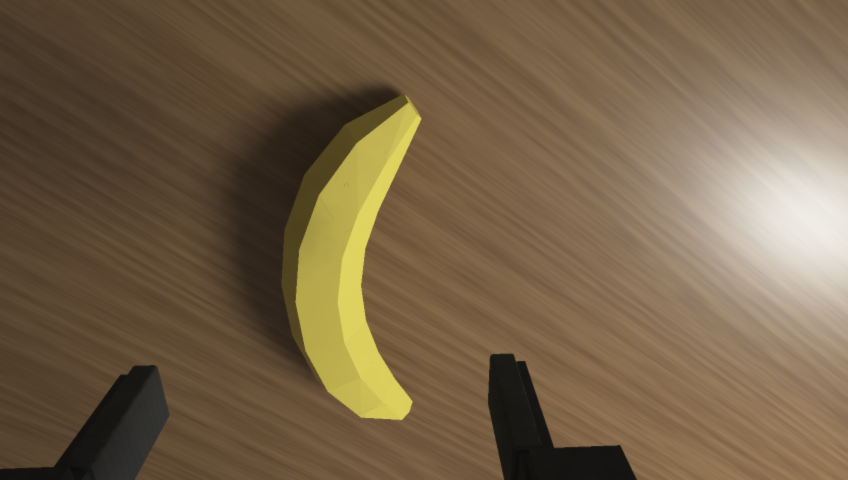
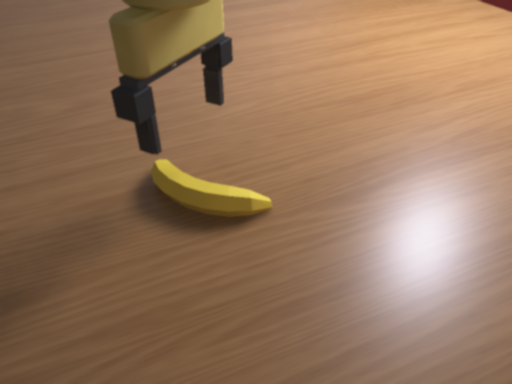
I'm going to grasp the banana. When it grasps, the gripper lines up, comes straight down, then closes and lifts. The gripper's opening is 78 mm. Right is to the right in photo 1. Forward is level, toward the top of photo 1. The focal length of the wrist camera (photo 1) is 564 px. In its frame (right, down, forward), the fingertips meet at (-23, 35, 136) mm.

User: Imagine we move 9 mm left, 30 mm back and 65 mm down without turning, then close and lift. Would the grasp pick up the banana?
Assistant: Yes.

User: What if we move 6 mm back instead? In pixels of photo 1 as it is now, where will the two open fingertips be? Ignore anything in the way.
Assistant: (168, 409) and (487, 397)
